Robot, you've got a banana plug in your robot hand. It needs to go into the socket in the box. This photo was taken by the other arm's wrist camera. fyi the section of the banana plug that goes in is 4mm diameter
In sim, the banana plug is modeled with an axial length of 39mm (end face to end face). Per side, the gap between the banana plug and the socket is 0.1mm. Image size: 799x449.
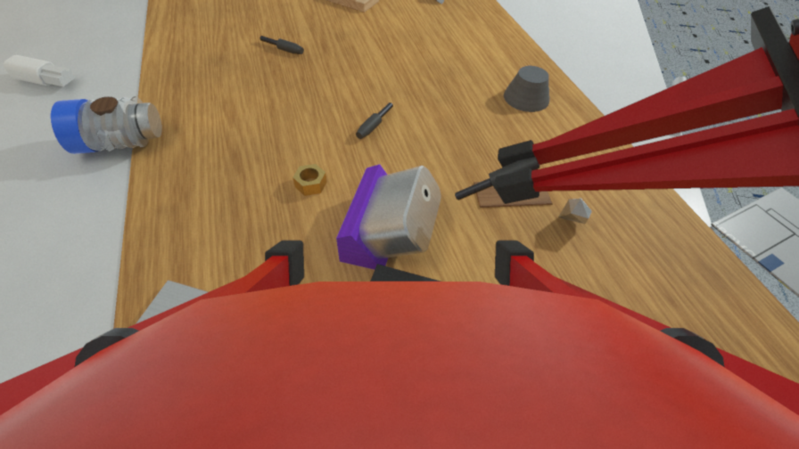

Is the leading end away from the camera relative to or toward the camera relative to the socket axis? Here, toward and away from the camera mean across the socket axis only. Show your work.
Leading end at (456, 196), socket at (426, 193)
Gap along the axis ≈ 17.1 mm
Pushed straight in, it lands at (424, 203)
Its miss has a component of 4.2 px toward the camera
Scale that way ≈ 0.96 px/mm
Offset = 4.2 / 0.96 = 4.4 mm
=> Toward
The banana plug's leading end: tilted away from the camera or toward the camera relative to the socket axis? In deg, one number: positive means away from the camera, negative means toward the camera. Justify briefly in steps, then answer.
If it were straight, the banana plug would be seen about 66° from end-on
It's seen about 76° from end-on
Its back end leans 76 - 66 = 10° away from the camera, so its leading end points toward the camera
=> -10
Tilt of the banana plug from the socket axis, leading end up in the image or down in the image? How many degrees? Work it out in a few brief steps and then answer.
Leading end at (456, 196)
30 mm back along its center line: (518, 170)
If it were straight, that would be at (519, 183)
The difference has a component of 12.9 px up in the image
At about 2.32 px/mm, that's 12.9 / 2.32 = 5.6 mm
Its back end leans asin(5.6 / 30) = 11° that way, so its leading end points down in the image
=> Down, 11 deg
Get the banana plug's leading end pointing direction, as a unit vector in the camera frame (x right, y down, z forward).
[-0.85, 0.36, 0.38]
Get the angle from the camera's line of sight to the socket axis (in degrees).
63 deg
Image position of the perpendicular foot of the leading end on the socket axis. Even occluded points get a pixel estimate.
(457, 186)
